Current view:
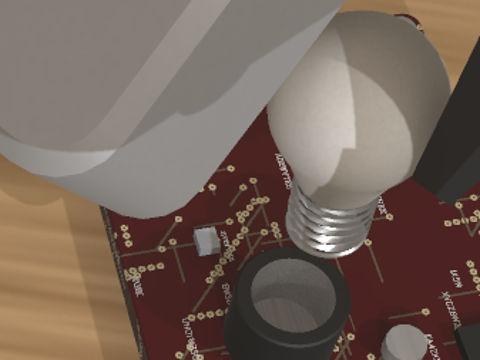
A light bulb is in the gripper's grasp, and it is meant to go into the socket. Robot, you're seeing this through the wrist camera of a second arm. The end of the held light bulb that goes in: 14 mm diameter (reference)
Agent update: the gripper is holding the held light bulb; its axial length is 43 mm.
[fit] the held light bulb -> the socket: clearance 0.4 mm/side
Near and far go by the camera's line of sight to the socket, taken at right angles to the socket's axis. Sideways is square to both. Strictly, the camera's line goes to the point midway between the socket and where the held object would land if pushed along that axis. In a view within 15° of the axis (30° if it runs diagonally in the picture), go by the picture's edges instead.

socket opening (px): (293, 294)
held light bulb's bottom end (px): (326, 225)
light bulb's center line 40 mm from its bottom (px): (370, 55)
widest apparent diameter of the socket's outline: 86 px
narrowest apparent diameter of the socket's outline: 72 px
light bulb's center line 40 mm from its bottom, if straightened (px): (387, 67)
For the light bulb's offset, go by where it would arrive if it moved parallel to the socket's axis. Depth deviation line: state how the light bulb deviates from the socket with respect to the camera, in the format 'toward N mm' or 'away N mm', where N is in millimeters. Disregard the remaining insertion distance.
away 4.3 mm
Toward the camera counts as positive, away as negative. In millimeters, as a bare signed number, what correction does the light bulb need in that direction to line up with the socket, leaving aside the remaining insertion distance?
4.3
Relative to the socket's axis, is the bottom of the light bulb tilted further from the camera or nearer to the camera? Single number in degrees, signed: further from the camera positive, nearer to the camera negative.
-2
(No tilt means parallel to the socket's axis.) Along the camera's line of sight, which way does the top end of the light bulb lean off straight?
Away from the camera
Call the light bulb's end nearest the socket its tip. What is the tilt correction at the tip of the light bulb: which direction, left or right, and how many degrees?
Left, 4°
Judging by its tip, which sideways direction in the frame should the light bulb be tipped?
Left
